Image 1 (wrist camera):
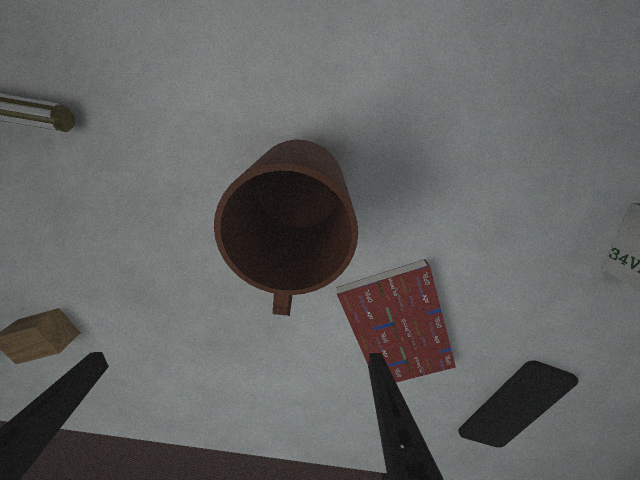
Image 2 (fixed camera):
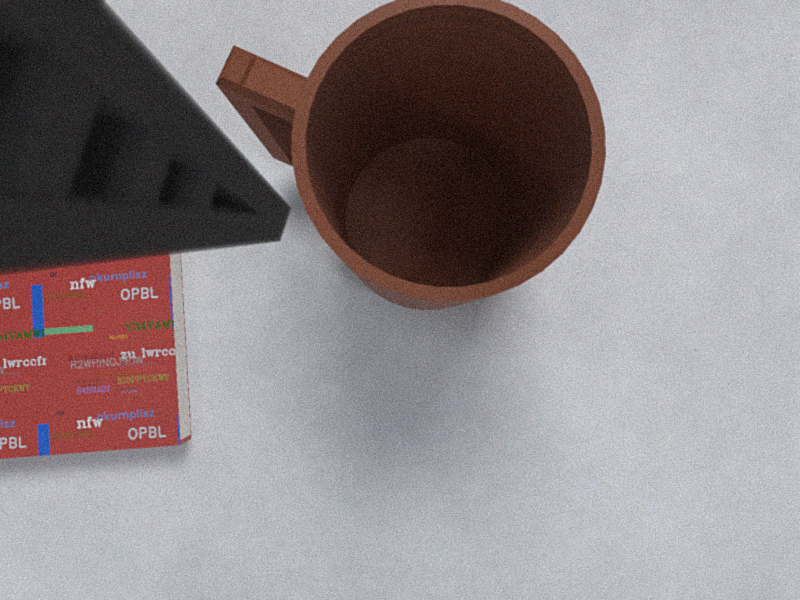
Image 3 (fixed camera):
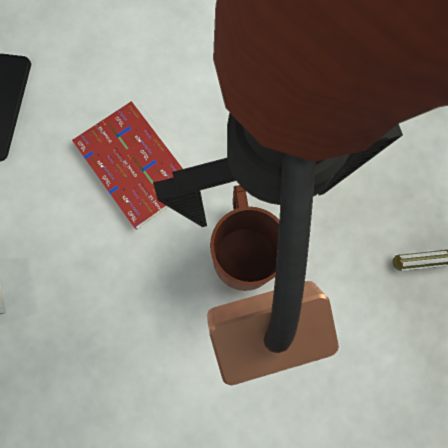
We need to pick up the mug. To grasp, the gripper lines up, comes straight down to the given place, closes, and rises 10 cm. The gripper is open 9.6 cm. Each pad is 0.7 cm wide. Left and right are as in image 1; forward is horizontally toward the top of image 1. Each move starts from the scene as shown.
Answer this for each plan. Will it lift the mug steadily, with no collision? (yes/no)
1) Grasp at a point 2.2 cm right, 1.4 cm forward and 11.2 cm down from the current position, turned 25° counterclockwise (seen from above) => yes
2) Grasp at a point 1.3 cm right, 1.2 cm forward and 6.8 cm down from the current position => yes
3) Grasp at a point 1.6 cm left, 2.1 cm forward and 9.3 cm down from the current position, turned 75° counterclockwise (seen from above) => no
